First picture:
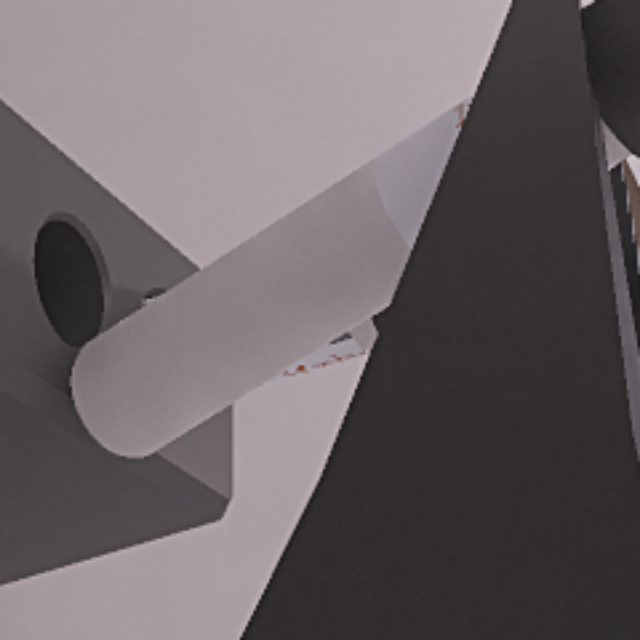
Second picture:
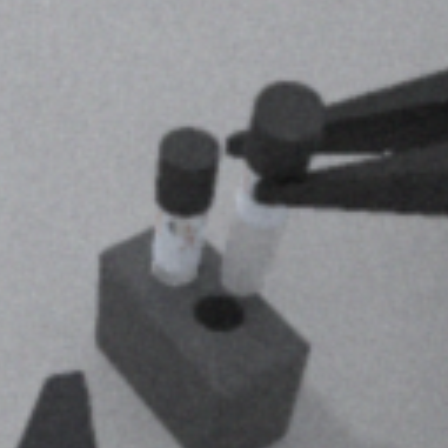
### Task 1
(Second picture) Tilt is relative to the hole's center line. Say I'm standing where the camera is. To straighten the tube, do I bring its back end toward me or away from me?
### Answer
Away
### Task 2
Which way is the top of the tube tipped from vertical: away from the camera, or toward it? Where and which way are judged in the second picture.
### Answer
toward
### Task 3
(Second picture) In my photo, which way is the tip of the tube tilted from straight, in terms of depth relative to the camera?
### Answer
Away from the camera
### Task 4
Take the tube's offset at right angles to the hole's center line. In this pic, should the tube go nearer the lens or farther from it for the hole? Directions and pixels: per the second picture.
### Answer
Nearer
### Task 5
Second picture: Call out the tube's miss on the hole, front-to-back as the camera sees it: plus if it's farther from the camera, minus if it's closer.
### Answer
+10 mm
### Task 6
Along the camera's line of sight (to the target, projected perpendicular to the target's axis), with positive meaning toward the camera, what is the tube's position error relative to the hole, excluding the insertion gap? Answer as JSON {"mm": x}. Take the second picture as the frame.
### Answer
{"mm": -10}
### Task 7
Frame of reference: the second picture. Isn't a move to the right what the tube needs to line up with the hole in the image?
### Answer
No
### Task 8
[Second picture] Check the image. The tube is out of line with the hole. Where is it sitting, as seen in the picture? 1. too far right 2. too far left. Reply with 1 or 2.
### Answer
1
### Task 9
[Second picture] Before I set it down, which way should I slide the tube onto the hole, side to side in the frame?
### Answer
Left
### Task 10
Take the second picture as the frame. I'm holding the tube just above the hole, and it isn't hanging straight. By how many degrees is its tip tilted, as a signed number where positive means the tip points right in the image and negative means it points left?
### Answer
-2°
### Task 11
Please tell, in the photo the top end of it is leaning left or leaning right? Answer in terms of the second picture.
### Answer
right
